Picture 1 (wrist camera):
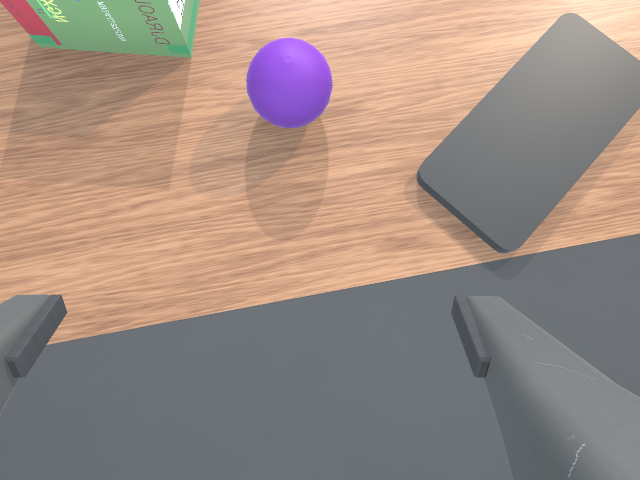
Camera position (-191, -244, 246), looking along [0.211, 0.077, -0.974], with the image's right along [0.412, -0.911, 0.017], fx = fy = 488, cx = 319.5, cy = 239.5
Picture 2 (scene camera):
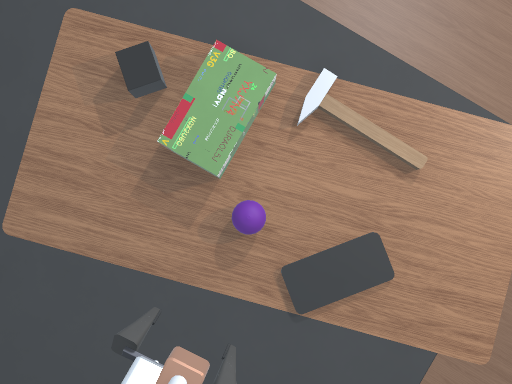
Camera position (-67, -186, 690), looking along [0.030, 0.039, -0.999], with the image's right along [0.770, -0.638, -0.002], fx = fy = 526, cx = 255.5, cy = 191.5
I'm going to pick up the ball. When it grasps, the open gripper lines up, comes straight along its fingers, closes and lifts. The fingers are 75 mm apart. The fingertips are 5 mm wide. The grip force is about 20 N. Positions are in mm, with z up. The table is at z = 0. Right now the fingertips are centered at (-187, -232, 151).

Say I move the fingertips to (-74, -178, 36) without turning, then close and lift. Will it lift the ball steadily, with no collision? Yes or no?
No

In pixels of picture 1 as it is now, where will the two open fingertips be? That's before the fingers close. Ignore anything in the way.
(208, 65) and (364, 66)

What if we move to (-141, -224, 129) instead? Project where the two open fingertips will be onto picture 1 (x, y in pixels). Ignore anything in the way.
(173, 135) and (463, 138)

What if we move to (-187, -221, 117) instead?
(94, 298) and (379, 299)

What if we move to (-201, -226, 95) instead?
(115, 357) and (365, 357)

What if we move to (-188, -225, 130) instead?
(82, 305) and (401, 306)

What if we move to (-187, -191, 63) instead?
(85, 280) and (285, 281)
